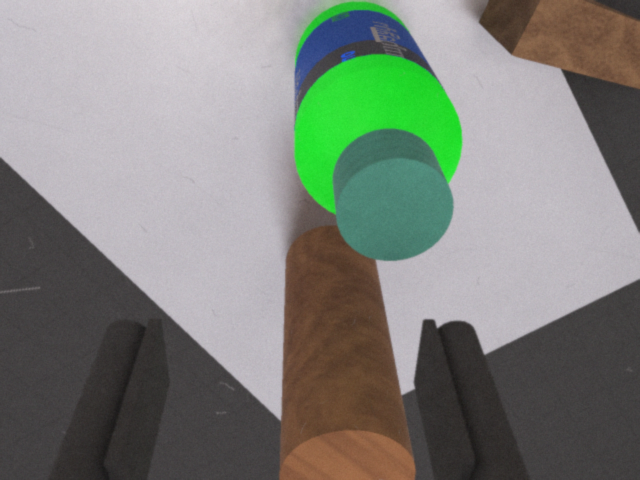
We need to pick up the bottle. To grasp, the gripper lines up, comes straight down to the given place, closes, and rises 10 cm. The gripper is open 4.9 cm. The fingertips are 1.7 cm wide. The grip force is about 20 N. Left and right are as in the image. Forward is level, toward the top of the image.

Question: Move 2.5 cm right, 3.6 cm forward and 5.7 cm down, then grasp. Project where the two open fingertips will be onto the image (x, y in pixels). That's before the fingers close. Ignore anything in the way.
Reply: [292, 73] and [493, 77]

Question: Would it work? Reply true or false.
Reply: false
